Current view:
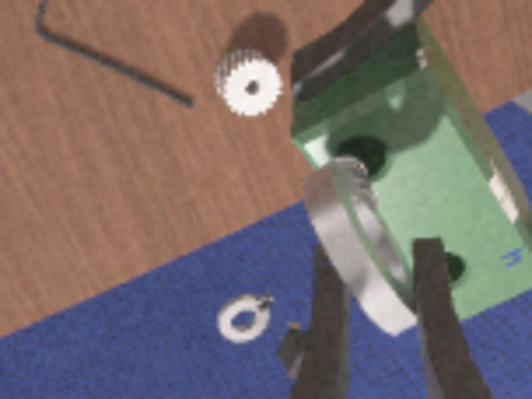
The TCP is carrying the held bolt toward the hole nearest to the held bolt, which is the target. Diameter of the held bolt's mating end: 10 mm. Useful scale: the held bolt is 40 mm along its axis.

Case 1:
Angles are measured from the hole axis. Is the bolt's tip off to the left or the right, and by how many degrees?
The left, 7.9°

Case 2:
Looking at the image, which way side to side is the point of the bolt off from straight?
Left

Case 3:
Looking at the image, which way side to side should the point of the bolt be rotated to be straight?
Right

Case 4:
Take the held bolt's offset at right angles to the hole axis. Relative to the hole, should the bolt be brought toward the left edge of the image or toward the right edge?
It should be brought toward the right edge.

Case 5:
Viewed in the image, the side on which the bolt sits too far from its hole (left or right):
Left

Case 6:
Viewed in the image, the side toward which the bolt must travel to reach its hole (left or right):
Right
